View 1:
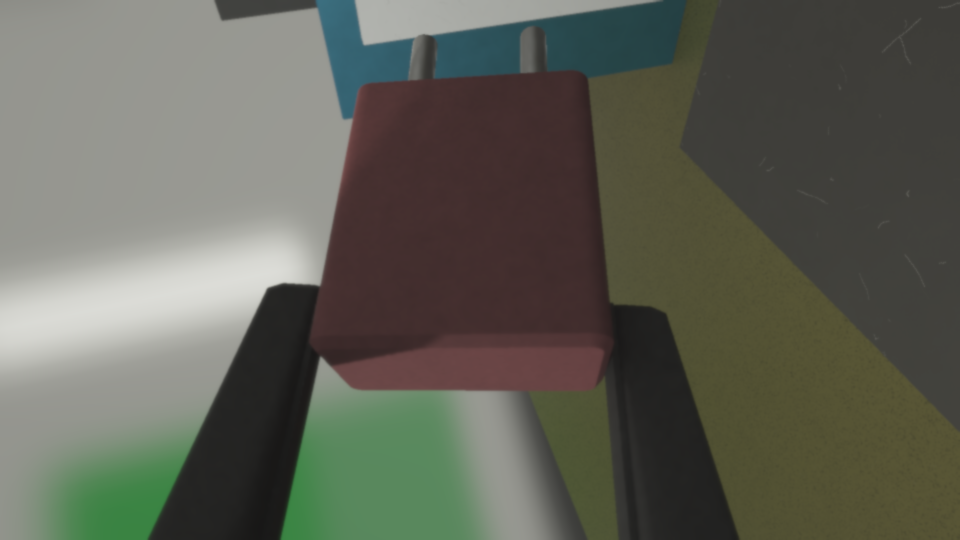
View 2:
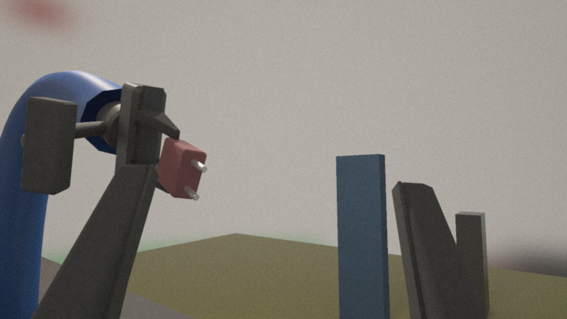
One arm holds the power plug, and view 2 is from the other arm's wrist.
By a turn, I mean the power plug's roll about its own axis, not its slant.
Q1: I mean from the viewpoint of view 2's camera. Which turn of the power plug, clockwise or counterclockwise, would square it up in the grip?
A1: Counterclockwise
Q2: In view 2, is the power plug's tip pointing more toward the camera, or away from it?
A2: Toward
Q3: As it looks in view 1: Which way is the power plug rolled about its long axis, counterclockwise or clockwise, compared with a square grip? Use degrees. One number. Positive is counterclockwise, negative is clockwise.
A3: 8
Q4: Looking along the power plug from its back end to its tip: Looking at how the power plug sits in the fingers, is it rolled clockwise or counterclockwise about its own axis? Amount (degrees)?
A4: 8° counterclockwise
